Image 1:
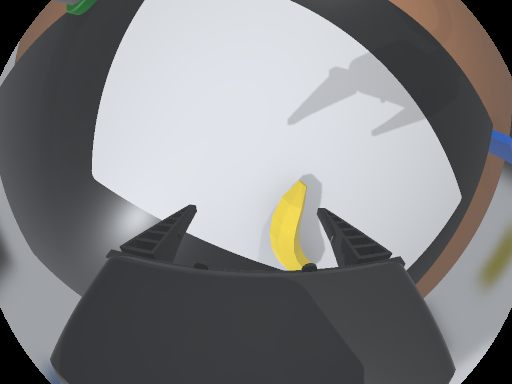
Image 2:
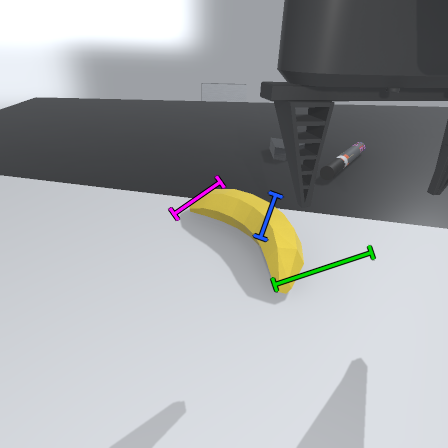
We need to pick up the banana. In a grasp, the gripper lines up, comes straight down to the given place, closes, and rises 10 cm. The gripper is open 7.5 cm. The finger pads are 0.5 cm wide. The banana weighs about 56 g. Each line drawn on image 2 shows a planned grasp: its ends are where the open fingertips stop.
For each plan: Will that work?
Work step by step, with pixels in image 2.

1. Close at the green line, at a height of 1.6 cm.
Open fingertips: [274, 284] and [371, 252]
Way in: clear.
Between the pads: nothing. They close 1.1 cm to the side of it.
Answer: No.
